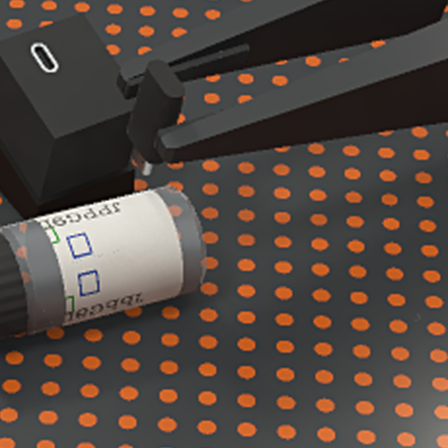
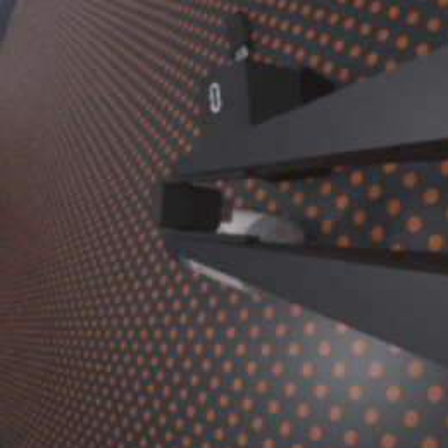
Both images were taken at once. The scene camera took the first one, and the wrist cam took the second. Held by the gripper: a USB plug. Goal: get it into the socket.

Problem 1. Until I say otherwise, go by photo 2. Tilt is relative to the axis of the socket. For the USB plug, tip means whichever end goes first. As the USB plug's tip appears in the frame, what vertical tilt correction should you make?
Tip tilted up

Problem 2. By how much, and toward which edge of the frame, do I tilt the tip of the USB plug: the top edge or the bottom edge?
6° toward the top edge

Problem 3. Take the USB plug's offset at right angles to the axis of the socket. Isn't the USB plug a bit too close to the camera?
Yes

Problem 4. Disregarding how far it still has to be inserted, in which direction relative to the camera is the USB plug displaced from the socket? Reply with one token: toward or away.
toward

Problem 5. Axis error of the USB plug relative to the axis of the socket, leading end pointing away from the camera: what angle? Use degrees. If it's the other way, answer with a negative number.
4

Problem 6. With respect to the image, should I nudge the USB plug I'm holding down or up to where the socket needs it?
up

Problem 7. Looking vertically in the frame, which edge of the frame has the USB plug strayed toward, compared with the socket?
The bottom edge
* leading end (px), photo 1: [140, 164]
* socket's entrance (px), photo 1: [44, 57]
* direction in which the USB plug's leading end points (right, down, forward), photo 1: [-0.17, 0.59, 0.79]
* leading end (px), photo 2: [230, 212]
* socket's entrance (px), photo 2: [215, 97]
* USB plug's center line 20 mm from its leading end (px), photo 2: [185, 206]
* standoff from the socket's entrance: 0.6 mm
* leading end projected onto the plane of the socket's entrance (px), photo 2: [231, 212]
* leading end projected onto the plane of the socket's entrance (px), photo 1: [140, 165]
